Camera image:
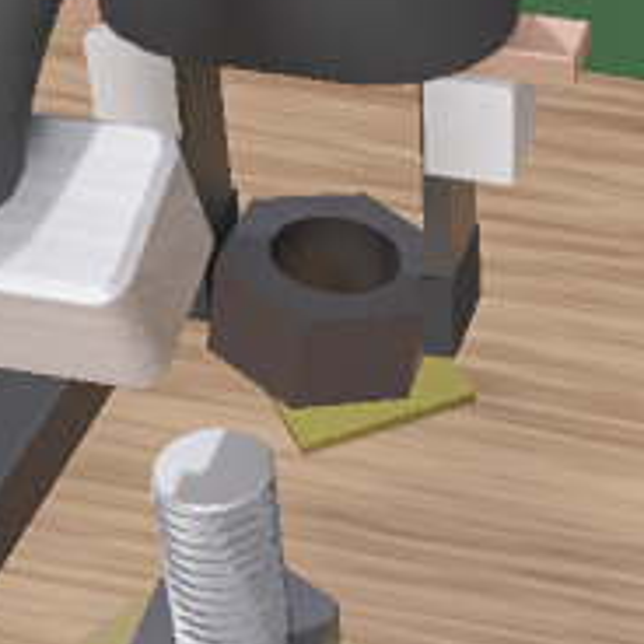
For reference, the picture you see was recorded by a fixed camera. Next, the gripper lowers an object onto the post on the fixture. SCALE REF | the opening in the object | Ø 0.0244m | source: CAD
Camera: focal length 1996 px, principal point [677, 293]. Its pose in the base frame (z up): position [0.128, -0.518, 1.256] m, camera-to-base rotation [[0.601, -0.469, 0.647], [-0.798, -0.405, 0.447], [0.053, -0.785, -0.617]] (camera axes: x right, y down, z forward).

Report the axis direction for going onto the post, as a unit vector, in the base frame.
[0.00, 0.00, -1.00]

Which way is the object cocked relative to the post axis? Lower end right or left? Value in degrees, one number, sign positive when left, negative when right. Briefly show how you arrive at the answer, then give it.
Lower end at [322, 341]
20 mm back along its center line: [335, 255]
If it were straight, that would be at [316, 257]
The difference has a component of 19.1 px right
At about 5.51 px/mm, that's 19.1 / 5.51 = 3.5 mm
Its back end leans asin(3.5 / 20) = 10° that way, so its lower end points left
Answer: 10

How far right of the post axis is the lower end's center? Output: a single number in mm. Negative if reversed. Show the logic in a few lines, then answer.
Lower end at [322, 341], post at [212, 466]
Gap along the axis ≈ 21.7 mm
Pushed straight on, it lands at [329, 426]
Its miss has a component of 119.9 px right
Scale that way ≈ 5.26 px/mm
Offset = 119.9 / 5.26 = 22.8 mm
Answer: 22.8

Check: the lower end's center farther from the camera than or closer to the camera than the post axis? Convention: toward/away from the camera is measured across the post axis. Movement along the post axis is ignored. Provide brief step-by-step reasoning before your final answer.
Lower end at [322, 341], post at [212, 466]
Gap along the axis ≈ 21.7 mm
Pushed straight on, it lands at [329, 426]
Its miss has a component of 27.8 px farther from the camera
Scale that way ≈ 3.47 px/mm
Offset = 27.8 / 3.47 = 8.0 mm
Answer: Farther

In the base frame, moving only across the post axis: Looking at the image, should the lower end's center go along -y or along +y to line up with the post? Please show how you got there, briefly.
Move right ≈ -22.8 mm, along [0.76, -0.65, 0.00]
Move farther from the camera ≈ -8.0 mm, along [0.65, 0.76, 0.00]
y: -22.8 × -0.65 + -8.0 × 0.76 = 8.7 mm
Answer: +y

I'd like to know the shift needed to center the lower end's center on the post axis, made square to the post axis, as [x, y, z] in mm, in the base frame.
[-22.6, 8.6, 0.0]

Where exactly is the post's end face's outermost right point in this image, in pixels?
[270, 460]

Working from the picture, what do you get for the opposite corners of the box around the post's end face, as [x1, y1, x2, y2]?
[154, 428, 269, 506]

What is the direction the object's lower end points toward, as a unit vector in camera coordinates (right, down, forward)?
[-0.22, 0.80, 0.56]
